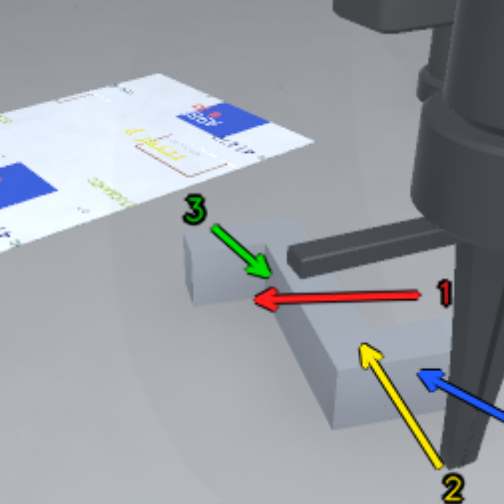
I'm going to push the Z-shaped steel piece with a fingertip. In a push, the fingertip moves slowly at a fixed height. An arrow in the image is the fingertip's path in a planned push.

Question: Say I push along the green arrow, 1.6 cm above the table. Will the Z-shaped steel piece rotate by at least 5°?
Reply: No
